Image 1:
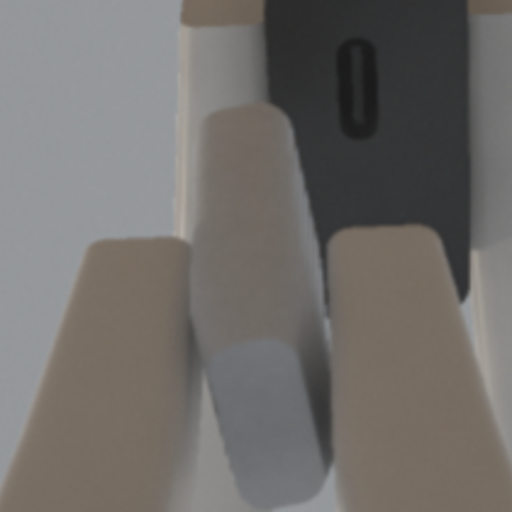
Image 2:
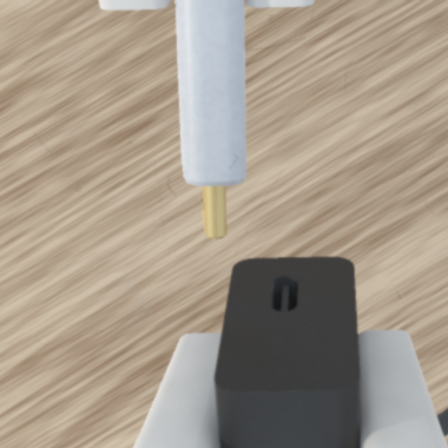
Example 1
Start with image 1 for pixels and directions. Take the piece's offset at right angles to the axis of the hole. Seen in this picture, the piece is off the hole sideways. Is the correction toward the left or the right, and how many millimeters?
Toward the right, 7.8 mm
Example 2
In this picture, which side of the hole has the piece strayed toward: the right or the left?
It has strayed toward the left.
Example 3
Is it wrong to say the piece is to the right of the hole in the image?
Yes
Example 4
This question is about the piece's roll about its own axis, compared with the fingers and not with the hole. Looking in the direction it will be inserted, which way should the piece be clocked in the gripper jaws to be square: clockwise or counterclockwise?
Clockwise
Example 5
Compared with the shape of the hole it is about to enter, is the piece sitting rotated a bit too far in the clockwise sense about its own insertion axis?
No
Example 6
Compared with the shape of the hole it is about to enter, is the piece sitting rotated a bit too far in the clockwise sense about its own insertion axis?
No
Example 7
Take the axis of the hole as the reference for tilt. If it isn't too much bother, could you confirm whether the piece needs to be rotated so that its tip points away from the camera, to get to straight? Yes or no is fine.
No
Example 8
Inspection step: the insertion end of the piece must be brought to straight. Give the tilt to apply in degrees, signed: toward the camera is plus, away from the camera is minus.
7°
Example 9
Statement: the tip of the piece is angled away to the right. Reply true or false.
false
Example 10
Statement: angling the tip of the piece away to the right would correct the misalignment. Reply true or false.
true
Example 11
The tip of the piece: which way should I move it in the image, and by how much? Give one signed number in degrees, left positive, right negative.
-2°
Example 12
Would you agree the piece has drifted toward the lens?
No
